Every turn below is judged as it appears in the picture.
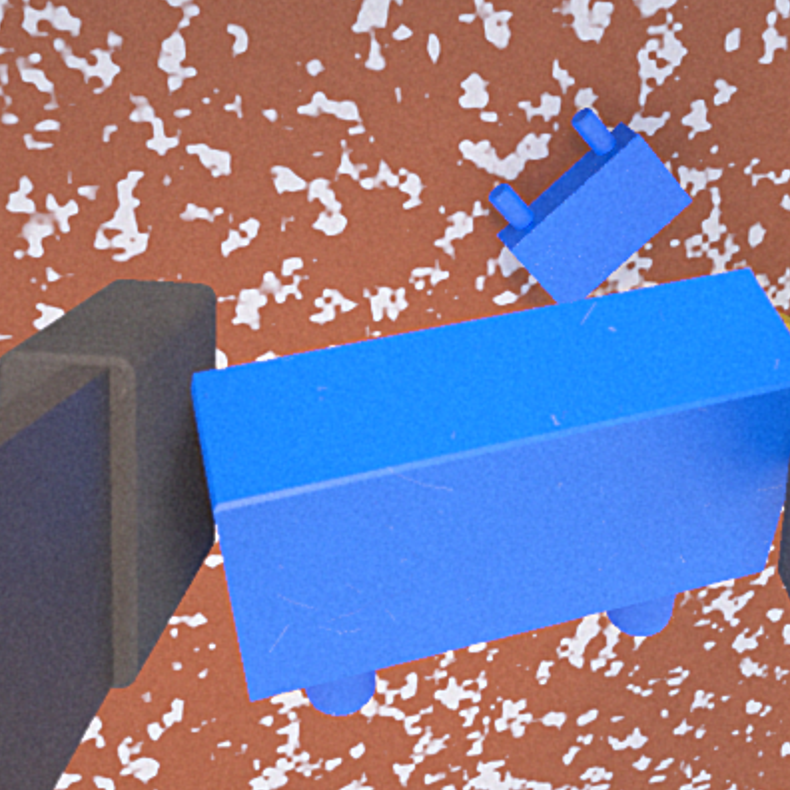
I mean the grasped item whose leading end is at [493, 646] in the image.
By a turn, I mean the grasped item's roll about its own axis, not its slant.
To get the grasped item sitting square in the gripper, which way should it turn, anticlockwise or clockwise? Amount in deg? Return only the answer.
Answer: Clockwise, 19 degrees
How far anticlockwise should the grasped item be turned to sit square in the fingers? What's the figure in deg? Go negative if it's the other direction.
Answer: -19
